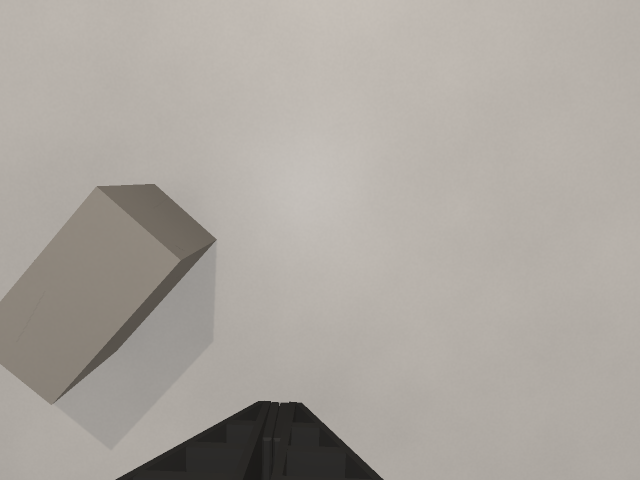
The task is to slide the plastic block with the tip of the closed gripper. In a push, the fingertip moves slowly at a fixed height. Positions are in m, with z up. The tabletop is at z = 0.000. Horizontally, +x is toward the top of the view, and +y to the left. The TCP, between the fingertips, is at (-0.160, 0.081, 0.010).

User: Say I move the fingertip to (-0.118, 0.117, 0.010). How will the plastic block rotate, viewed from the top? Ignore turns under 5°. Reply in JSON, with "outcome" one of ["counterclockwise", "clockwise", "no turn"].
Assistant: {"outcome": "counterclockwise"}
